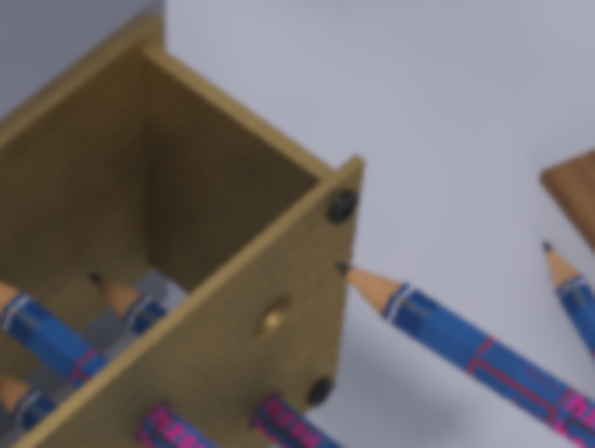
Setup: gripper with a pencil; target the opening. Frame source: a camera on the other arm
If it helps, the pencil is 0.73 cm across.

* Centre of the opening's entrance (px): [272, 317]
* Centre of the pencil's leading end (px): [336, 263]
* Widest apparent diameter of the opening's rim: 50 px
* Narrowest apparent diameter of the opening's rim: 18 px
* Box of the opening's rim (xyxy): [256, 296, 289, 337]
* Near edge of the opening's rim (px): [265, 311]
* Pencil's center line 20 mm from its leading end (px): [441, 331]
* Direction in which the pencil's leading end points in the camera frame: [-0.72, -0.55, 0.42]
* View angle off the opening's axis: 69 deg
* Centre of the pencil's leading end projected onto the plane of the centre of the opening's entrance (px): [308, 243]
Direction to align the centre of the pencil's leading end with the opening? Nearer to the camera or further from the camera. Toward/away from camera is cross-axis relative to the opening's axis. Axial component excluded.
Further
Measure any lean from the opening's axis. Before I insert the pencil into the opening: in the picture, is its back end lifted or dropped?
Lifted
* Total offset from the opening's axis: 13.8 mm
